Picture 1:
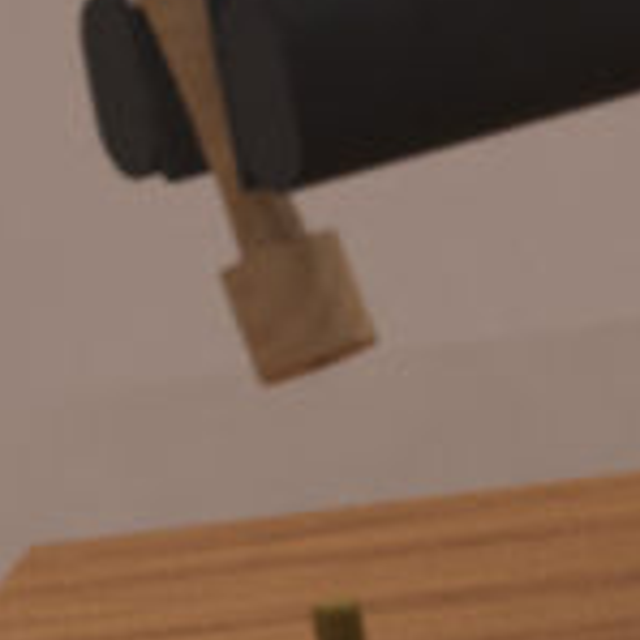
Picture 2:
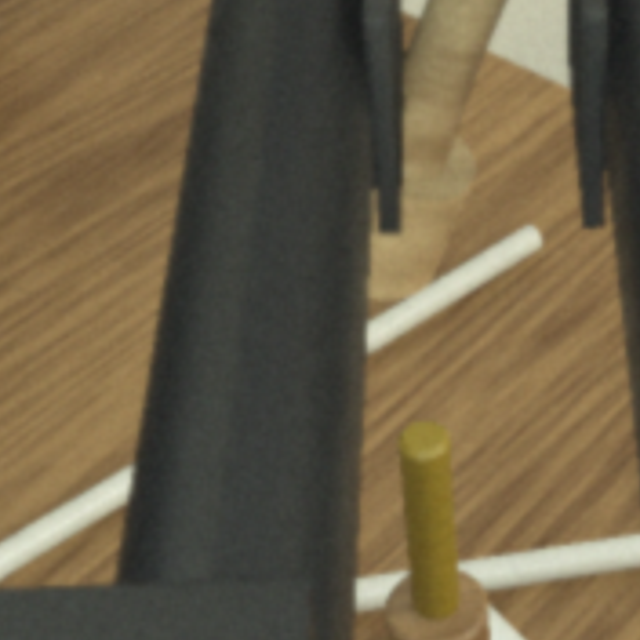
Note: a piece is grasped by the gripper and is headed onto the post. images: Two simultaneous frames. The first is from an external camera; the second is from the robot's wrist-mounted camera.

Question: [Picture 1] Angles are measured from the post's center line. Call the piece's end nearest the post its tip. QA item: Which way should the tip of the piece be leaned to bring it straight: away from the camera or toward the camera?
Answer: The tip should be leaned 18° away from the camera.
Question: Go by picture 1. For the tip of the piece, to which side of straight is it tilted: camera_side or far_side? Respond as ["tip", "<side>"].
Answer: ["tip", "camera_side"]
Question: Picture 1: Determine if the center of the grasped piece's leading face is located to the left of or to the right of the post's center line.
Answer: Right
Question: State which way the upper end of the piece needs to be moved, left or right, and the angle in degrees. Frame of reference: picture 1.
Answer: Right, 11 degrees
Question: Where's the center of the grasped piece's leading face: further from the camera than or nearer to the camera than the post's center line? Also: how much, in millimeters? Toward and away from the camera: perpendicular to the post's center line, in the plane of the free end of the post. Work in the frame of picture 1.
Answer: 3 mm nearer
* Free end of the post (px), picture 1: [334, 601]
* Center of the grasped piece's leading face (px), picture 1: [319, 363]
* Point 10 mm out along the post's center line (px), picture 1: [319, 516]
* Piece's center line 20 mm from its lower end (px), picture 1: [256, 197]
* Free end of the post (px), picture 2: [423, 436]
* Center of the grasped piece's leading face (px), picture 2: [367, 252]
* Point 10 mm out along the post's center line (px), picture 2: [418, 370]
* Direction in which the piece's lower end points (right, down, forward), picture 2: [-0.32, 0.79, 0.52]
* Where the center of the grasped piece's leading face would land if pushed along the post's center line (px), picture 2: [385, 445]
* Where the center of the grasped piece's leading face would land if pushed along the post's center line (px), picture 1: [362, 603]
